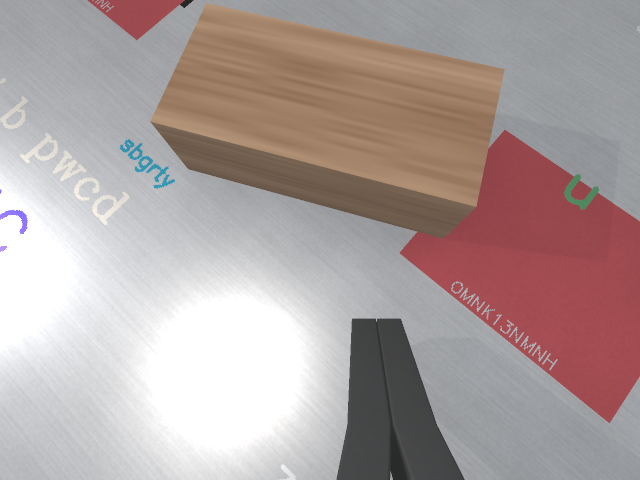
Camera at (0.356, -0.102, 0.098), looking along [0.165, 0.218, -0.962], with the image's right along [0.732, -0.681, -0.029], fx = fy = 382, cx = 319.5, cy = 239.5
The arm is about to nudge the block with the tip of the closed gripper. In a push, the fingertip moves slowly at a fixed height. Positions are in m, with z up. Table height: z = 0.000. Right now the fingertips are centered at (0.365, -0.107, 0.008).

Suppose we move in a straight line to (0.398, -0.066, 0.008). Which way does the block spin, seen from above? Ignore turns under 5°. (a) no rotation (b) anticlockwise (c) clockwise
b

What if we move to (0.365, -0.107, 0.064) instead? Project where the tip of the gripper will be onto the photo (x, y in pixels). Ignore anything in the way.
(446, 320)

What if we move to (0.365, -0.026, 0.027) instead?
(128, 63)
